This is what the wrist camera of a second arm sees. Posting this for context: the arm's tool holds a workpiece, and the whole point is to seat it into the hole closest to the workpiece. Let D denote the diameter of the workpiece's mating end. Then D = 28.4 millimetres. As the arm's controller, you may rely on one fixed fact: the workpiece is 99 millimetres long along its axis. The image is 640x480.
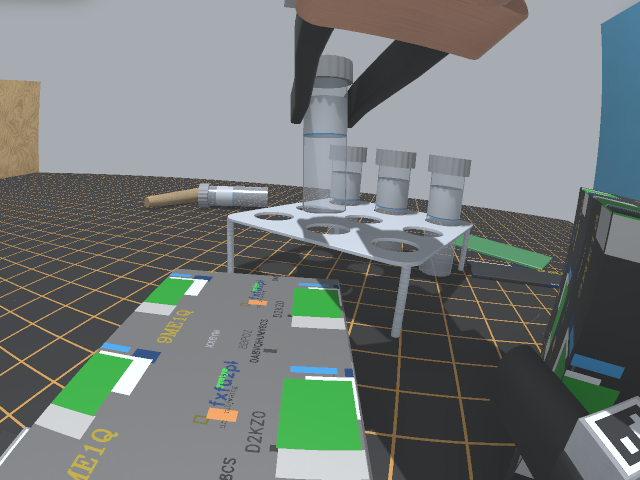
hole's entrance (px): (328, 228)
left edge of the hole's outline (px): (305, 226)
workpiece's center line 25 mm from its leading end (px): (324, 173)
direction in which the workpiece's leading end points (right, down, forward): [-0.01, 0.98, 0.20]

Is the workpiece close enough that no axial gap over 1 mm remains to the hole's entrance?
no
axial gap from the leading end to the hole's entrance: 0.0117 m
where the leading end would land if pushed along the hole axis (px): (323, 228)
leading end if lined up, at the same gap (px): (329, 211)

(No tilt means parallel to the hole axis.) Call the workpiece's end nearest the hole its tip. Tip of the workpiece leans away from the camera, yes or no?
No

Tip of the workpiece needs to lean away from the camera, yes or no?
Yes

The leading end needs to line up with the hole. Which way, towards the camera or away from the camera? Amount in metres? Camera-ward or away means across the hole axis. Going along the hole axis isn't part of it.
Can't tell exactly from this view: somewhere between 0.0060 m towards and 0.0070 m away. A closer look or another angle would help.

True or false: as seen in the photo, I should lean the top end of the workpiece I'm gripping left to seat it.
False

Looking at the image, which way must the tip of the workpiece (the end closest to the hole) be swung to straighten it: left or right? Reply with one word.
left
